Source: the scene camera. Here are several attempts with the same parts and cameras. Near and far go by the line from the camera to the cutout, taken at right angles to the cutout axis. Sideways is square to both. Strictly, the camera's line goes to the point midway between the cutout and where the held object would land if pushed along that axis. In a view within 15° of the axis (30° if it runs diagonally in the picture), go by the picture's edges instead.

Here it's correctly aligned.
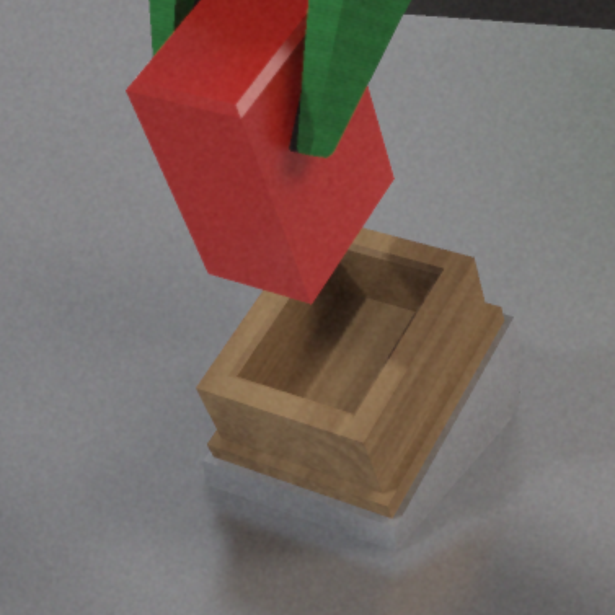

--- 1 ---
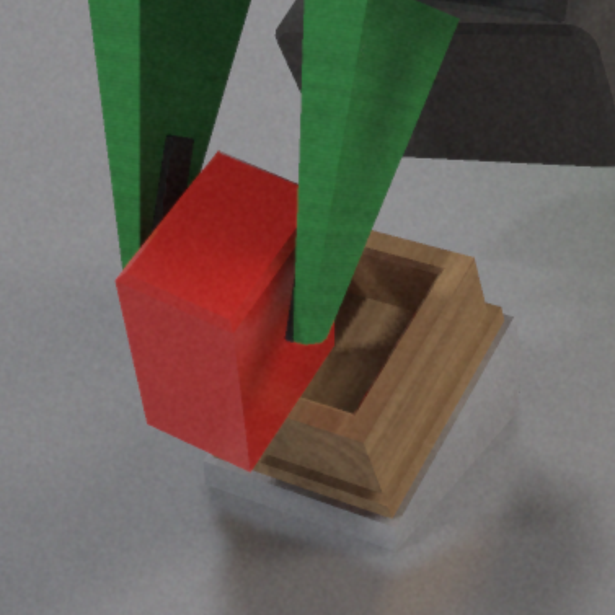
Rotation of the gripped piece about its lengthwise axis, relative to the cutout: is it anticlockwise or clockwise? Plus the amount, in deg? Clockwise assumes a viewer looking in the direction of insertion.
0 degrees
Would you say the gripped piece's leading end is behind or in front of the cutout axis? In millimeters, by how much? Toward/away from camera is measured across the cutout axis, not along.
In front, 8.1 mm
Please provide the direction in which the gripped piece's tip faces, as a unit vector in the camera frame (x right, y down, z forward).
[-0.07, 0.59, 0.80]

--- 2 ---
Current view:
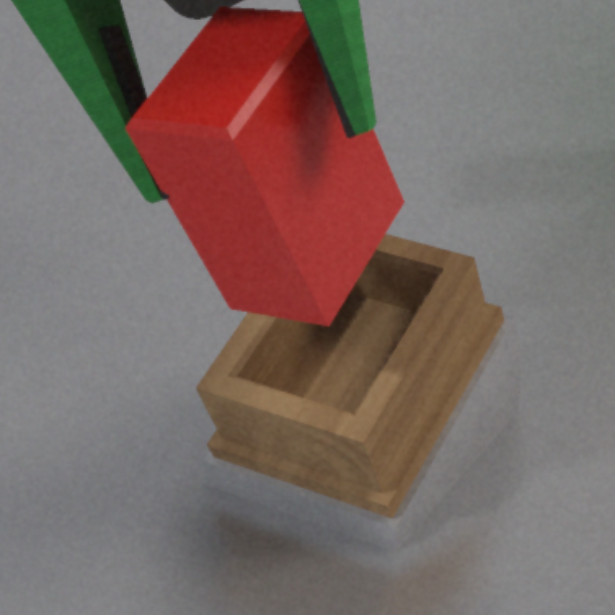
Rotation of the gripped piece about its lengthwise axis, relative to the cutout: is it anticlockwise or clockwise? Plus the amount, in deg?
Anticlockwise, 2 degrees
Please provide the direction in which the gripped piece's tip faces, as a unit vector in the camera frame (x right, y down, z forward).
[0.26, 0.67, 0.70]

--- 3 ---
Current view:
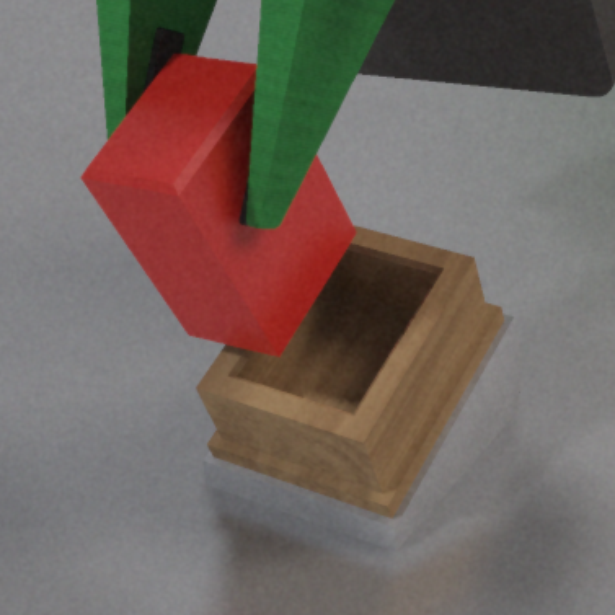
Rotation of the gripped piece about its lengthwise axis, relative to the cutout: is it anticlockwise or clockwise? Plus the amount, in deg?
0 degrees
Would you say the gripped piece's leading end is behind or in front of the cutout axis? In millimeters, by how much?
Behind, 7.8 mm
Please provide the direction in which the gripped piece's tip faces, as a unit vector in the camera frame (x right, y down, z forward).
[0.26, 0.63, 0.73]

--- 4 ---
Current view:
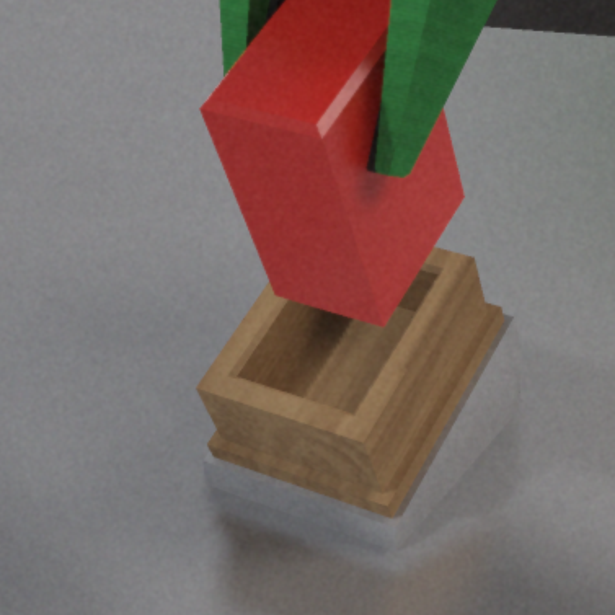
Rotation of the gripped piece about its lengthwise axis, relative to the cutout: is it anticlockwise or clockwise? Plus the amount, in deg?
0 degrees
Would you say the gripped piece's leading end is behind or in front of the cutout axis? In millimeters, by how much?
In front, 10.9 mm
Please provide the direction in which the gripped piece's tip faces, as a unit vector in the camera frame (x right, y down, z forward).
[0.14, 0.64, 0.76]

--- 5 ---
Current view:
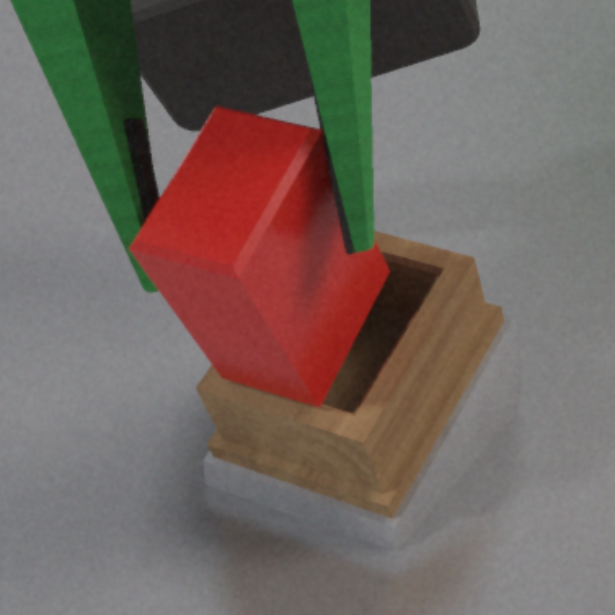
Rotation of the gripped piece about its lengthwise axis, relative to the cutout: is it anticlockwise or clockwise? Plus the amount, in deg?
Anticlockwise, 1 degree
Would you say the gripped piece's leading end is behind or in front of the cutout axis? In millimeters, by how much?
In front, 0.8 mm
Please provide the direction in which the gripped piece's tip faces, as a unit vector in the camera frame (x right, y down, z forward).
[0.19, 0.54, 0.82]
